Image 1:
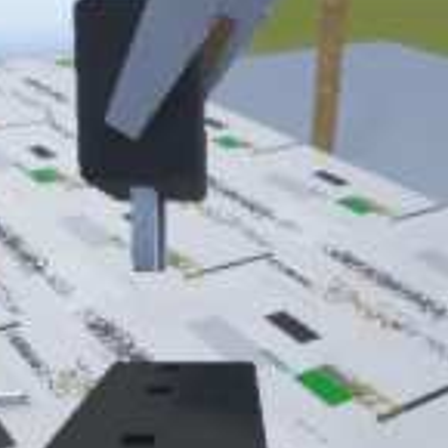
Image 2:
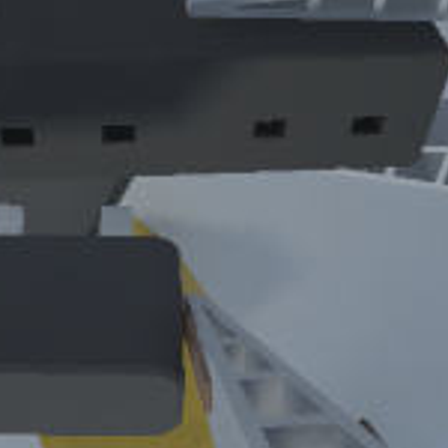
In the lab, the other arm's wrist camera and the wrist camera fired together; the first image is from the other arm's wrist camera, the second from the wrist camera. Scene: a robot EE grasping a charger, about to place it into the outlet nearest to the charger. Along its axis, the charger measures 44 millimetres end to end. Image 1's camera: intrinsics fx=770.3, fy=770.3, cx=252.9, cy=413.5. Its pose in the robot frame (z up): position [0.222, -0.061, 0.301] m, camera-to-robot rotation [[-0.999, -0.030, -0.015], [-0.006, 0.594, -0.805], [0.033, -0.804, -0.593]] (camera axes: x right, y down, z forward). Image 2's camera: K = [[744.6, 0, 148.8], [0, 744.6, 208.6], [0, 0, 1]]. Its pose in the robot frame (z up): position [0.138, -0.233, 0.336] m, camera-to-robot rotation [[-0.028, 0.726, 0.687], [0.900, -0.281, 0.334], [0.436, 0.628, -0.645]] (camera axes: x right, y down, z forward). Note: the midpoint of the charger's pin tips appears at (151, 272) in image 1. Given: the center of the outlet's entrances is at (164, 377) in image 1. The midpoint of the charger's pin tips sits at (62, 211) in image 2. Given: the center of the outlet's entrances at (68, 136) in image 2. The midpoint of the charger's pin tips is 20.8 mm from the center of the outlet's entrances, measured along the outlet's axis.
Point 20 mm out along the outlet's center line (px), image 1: (162, 277)
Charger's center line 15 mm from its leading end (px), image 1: (150, 193)
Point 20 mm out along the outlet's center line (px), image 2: (67, 200)
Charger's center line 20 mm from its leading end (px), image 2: (53, 289)
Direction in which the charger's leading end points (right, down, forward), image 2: [0.00, -0.71, 0.71]
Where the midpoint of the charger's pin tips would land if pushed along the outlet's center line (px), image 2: (64, 144)
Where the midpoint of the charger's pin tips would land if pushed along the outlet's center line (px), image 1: (154, 376)
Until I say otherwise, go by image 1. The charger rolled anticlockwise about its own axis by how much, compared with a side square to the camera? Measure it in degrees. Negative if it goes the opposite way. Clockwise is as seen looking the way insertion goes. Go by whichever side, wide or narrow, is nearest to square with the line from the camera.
-6
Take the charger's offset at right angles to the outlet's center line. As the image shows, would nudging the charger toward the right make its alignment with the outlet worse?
No
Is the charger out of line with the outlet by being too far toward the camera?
No
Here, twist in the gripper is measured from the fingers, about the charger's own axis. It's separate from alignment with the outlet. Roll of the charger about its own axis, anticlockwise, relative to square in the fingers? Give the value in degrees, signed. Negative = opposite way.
0
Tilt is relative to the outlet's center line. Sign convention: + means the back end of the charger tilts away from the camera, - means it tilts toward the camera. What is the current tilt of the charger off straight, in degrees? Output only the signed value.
+4
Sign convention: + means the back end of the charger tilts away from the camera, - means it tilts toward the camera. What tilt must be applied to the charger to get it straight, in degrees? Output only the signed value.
-4
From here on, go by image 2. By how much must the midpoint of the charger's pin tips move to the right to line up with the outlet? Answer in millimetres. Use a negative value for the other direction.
1
